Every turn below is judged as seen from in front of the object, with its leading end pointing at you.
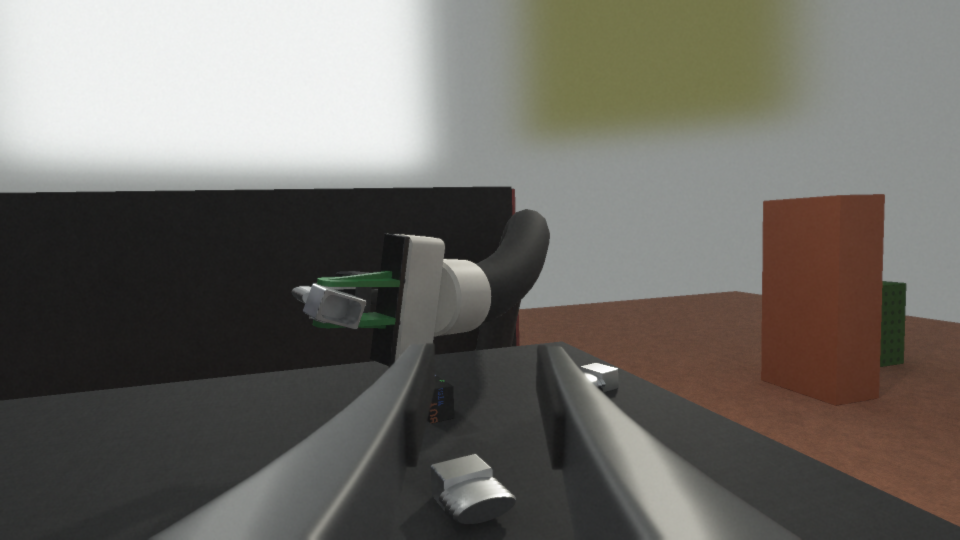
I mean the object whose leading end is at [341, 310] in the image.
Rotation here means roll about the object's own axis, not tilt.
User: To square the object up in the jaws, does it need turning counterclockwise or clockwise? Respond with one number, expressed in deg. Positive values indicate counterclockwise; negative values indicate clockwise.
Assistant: 14.1
